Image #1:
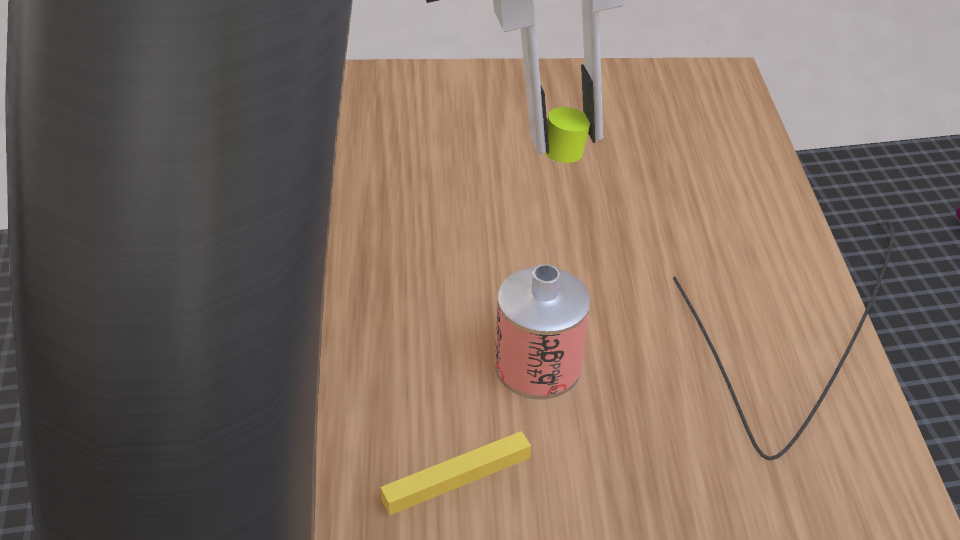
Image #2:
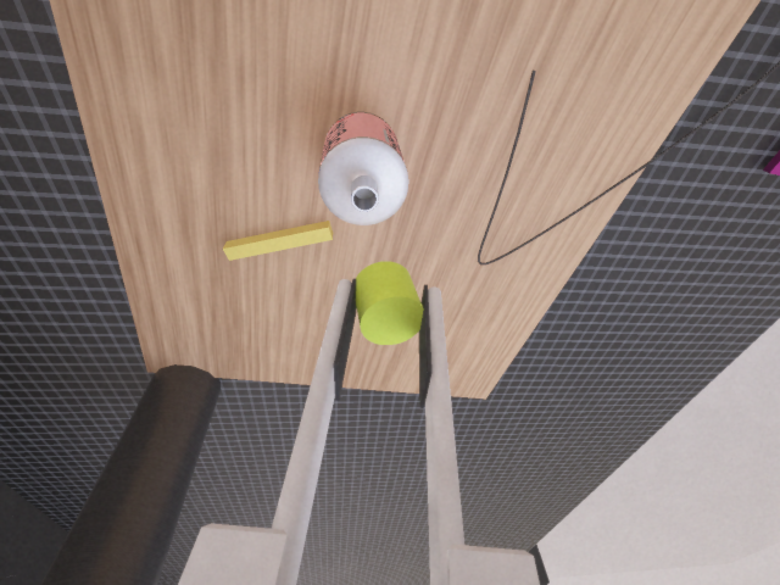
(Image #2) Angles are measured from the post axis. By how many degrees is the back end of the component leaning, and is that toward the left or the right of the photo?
6°, toward the right.
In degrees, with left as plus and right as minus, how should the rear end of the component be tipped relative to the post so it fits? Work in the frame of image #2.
+6°
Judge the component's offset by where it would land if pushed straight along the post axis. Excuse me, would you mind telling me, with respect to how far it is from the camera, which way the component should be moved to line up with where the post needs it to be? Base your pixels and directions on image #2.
Farther from the camera
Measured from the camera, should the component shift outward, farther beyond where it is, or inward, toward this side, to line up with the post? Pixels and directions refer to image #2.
Outward
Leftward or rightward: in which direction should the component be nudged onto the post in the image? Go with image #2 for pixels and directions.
Leftward
